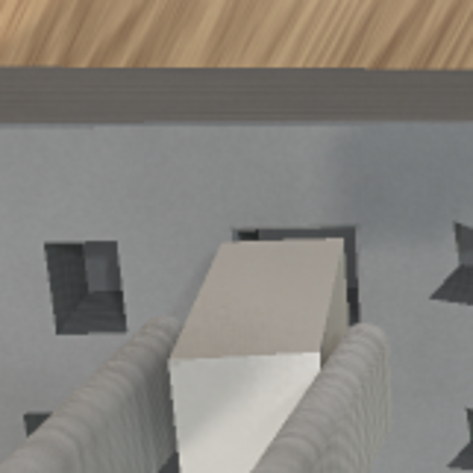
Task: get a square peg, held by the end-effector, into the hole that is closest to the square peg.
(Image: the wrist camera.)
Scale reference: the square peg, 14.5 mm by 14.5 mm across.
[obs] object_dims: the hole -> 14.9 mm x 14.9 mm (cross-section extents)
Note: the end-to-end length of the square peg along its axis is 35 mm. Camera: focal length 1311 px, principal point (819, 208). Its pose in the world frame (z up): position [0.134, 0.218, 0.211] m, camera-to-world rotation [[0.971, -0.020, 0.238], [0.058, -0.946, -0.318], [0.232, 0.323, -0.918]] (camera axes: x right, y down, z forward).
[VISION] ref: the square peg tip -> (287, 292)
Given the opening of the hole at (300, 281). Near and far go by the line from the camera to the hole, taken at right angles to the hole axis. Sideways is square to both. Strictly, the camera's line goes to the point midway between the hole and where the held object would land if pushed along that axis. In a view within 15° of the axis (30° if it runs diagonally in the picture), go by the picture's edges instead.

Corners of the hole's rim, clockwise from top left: (237, 232), (354, 229), (360, 329), (246, 333)
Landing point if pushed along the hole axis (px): (298, 263)
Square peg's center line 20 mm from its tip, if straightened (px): (263, 358)
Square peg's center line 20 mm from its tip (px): (268, 358)

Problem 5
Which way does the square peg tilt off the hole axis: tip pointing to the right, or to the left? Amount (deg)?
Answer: 1.5° left

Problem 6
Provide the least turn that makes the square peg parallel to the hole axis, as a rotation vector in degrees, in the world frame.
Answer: [0, -2, 0]

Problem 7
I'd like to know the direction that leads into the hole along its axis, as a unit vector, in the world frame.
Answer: [0.00, 0.00, -1.00]
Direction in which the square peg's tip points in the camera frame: [-0.26, -0.32, 0.91]

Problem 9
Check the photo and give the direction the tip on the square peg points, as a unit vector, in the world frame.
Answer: [-0.03, 0.00, -1.00]

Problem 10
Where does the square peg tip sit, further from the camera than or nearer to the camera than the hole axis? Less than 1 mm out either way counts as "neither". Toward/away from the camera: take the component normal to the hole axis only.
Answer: Nearer

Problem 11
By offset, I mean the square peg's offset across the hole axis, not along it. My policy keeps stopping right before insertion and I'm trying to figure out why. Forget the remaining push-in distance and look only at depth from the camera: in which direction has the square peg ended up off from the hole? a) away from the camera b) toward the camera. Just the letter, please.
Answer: b
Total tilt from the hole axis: 1.6°
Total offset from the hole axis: 2.6 mm
